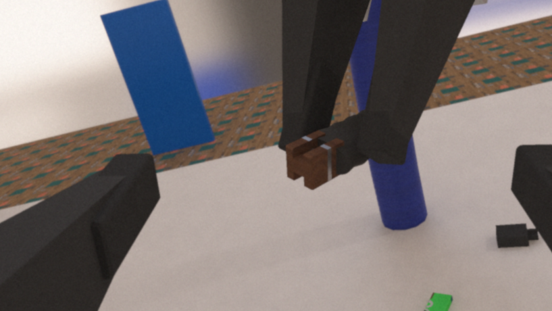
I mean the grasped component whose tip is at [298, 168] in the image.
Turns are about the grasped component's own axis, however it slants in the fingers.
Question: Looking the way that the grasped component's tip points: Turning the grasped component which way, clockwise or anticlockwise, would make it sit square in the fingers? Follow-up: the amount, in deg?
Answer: 15° clockwise
